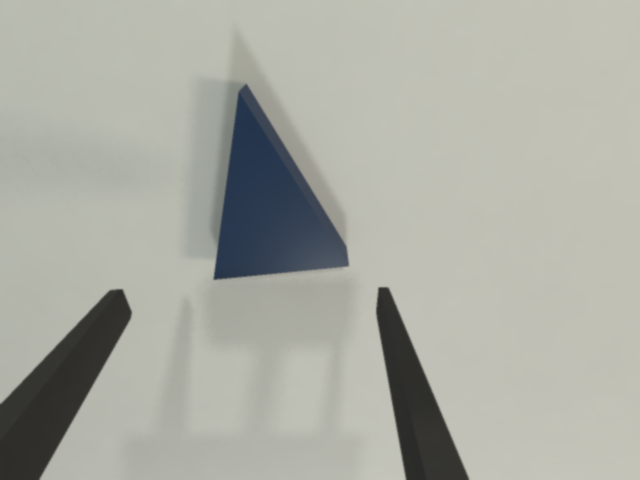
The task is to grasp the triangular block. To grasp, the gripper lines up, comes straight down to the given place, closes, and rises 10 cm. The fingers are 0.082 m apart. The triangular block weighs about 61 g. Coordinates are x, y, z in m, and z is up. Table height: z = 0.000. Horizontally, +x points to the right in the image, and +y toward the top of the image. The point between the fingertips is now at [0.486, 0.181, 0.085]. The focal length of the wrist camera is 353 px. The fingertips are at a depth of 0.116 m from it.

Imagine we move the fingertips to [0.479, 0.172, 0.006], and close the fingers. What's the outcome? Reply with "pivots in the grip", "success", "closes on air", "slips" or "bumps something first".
success

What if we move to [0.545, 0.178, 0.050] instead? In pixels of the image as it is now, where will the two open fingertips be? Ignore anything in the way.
[309, 249] and [505, 247]

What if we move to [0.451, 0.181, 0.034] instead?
[99, 224] and [282, 222]

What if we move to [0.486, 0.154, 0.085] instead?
[149, 356] and [370, 354]
